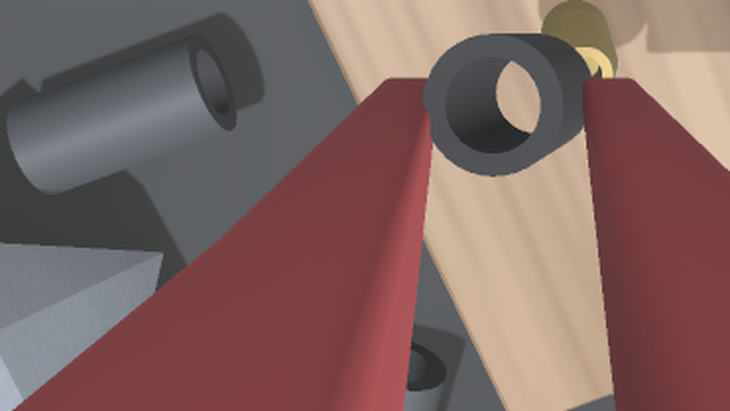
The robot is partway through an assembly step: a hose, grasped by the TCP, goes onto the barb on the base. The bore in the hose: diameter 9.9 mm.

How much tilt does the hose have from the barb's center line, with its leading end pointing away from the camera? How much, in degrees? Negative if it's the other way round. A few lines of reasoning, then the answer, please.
Leading end at (535, 92)
20 mm back along its center line: (506, 101)
If it were straight, that would be at (541, 152)
The difference has a component of 52.2 px nearer to the camera
At about 8.71 px/mm, that's 52.2 / 8.71 = 6.0 mm
Its rear end leans asin(6.0 / 20) = 17° that way, so its leading end points further from the camera
So: 17
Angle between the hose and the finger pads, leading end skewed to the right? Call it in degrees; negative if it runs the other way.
10
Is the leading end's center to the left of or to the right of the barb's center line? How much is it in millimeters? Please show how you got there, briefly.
Leading end at (535, 92), barb at (583, 74)
Gap along the axis ≈ 5.5 mm
Pushed straight on, it lands at (534, 78)
Its miss has a component of 49.2 px to the left
Scale that way ≈ 7.92 px/mm
Offset = 49.2 / 7.92 = 6.2 mm
So: left, 6.2 mm
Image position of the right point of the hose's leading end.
(594, 84)
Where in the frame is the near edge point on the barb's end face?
(579, 47)
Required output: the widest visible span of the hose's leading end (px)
118 px
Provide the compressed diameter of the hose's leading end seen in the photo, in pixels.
116 px
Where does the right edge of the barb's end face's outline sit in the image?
(612, 70)
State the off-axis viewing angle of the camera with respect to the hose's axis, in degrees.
9 deg
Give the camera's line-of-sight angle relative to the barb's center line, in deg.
18 deg
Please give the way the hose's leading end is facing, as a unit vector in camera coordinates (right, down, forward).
[0.18, -0.07, 0.98]
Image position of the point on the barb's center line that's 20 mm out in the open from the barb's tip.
(595, 129)
